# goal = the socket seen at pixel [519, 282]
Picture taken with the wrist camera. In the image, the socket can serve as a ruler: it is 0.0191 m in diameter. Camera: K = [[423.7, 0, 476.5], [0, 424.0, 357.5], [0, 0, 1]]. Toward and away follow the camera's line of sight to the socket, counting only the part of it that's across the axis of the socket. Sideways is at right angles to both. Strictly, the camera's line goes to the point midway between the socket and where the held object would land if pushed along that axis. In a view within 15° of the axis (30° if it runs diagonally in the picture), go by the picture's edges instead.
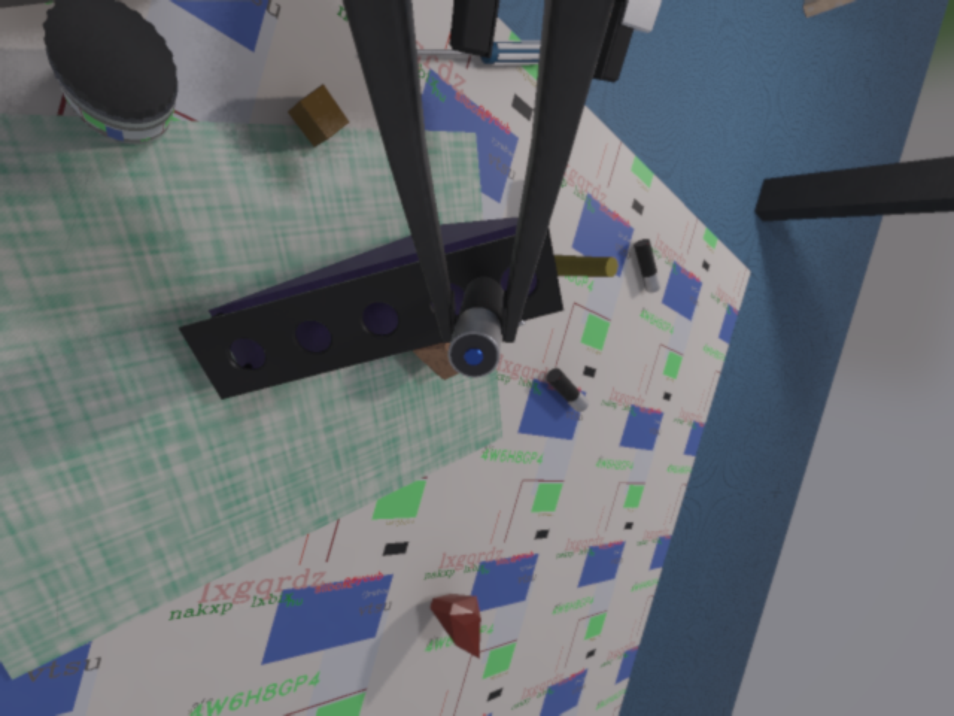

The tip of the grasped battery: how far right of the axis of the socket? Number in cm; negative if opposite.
-1.87

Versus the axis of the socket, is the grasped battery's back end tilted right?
no
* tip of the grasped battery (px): (484, 294)
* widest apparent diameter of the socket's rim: 37 px
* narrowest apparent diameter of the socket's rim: 35 px
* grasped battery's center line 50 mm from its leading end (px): (476, 337)
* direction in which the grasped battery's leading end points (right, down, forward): [0.07, -0.46, 0.89]
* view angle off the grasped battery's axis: 19 degrees

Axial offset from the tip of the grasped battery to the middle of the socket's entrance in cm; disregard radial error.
Unclear at this size: probably 1.00 to 3.40 cm. A closer look would help.
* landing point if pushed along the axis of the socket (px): (481, 285)
